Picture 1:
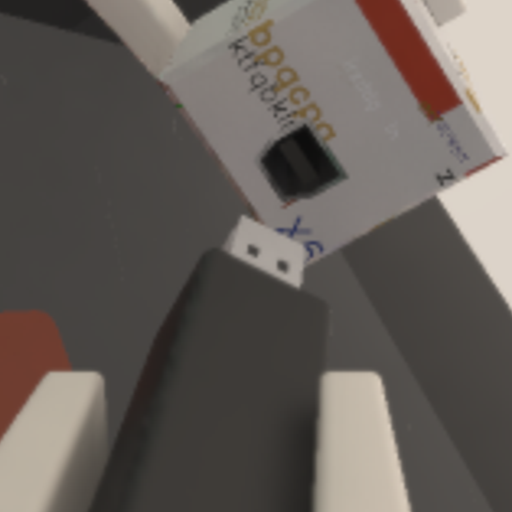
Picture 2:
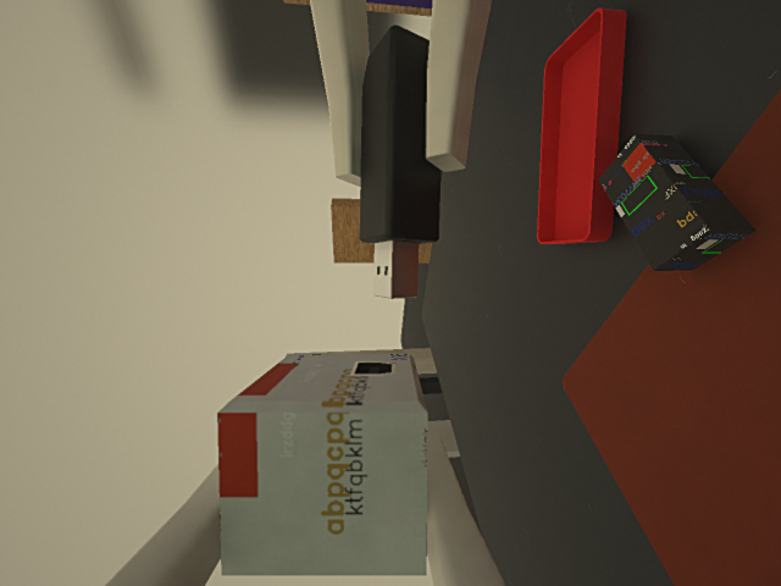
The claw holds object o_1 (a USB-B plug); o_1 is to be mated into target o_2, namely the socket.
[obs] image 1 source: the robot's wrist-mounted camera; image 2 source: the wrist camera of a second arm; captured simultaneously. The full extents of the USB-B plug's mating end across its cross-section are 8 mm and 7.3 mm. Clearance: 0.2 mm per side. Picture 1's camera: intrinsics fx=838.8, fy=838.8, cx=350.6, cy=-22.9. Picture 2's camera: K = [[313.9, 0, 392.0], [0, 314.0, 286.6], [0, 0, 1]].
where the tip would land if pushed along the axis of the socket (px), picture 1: [271, 190]

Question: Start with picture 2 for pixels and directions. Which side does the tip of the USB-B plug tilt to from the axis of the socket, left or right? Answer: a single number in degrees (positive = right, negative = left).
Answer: -1

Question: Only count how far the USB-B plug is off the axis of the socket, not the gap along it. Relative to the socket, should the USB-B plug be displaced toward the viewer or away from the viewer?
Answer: Toward the viewer

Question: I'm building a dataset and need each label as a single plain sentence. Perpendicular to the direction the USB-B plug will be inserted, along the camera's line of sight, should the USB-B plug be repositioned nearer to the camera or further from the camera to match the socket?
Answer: It should be repositioned nearer to the camera.
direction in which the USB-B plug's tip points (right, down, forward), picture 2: [-0.02, 1.00, 0.05]
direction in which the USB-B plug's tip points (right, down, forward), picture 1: [0.02, -0.24, 0.97]
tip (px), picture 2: [396, 297]
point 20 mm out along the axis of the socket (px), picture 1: [286, 247]
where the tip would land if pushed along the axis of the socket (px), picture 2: [396, 366]
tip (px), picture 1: [259, 255]

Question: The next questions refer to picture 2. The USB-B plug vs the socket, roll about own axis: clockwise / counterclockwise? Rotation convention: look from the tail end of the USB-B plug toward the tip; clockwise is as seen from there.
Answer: counterclockwise

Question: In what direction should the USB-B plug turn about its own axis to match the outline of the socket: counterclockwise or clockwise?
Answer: clockwise
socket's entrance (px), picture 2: [374, 368]
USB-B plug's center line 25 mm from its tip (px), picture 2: [399, 181]
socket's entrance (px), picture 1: [298, 164]
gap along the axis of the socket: 15.4 mm
